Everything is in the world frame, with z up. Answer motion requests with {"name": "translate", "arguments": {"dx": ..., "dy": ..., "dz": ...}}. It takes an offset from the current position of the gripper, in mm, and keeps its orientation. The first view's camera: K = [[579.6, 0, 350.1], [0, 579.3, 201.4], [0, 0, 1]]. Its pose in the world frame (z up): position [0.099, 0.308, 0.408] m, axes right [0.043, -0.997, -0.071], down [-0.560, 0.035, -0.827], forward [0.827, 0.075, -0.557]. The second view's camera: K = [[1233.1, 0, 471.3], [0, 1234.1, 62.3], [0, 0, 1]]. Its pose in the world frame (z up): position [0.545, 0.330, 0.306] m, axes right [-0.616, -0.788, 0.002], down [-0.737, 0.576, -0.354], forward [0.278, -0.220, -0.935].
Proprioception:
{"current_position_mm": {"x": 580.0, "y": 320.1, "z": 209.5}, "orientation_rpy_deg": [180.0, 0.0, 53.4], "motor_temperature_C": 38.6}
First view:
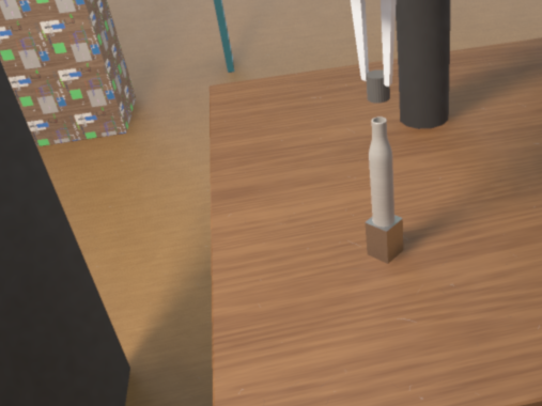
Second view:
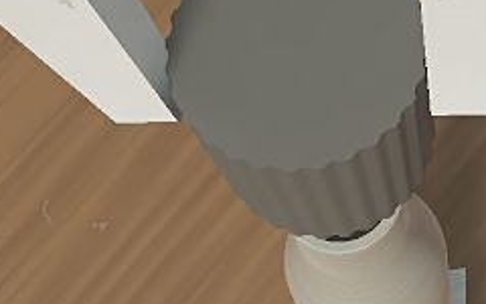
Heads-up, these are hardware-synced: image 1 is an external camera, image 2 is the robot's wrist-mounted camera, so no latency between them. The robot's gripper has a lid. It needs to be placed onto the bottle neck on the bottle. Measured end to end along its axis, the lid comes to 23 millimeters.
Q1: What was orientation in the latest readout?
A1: [180.0, 0.0, 53.4]
